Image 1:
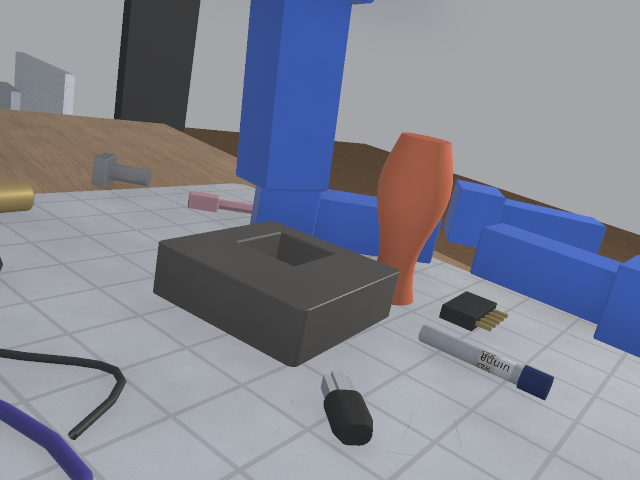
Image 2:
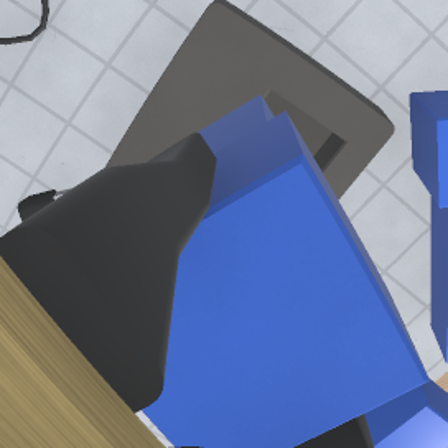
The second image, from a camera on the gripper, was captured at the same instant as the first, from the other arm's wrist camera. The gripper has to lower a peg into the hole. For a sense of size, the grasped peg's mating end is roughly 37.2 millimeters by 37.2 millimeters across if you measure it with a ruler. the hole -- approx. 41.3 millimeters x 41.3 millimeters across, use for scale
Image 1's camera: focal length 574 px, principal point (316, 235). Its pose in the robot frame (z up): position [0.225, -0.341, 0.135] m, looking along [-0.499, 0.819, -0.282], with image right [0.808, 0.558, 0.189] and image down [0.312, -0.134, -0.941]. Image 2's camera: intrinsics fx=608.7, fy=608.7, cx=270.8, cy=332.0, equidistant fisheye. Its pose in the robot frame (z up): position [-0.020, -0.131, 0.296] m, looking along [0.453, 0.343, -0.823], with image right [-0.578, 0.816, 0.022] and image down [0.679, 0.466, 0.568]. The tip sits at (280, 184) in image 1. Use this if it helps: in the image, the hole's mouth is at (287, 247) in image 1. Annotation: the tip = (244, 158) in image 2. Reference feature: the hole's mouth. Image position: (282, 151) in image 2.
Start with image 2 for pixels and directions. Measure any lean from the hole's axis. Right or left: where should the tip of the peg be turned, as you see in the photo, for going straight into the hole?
right
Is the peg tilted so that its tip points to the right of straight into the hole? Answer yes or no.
no
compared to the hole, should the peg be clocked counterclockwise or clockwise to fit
counterclockwise
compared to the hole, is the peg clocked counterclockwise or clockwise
clockwise
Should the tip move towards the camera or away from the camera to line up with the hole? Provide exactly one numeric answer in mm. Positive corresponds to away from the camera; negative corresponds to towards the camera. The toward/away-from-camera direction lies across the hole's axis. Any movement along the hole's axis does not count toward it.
+10.5
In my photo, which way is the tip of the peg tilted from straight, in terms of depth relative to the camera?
Away from the camera
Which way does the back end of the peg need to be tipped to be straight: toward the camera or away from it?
The back end needs to be tipped away from the camera.
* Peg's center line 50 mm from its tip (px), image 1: (291, 89)
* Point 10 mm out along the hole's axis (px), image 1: (290, 231)
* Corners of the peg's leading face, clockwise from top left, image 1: (238, 177), (293, 178), (324, 191), (266, 191)
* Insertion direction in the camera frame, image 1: [-0.19, 0.94, 0.28]
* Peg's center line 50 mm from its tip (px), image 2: (244, 198)
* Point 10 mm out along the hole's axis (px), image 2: (282, 158)
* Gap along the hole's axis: 40.4 mm
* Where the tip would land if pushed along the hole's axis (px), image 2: (245, 130)
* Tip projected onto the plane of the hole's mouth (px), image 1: (268, 253)
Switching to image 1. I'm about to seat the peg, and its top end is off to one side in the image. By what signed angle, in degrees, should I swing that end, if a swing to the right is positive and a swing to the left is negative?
3.9°
